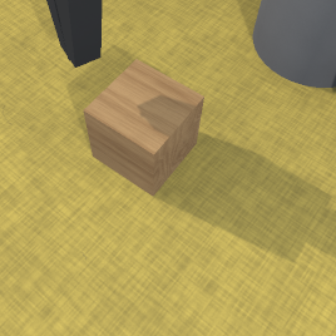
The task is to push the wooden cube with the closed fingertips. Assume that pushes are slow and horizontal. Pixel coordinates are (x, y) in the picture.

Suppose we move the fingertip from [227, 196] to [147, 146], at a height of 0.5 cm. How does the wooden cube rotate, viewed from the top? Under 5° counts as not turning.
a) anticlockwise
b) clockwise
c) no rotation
c
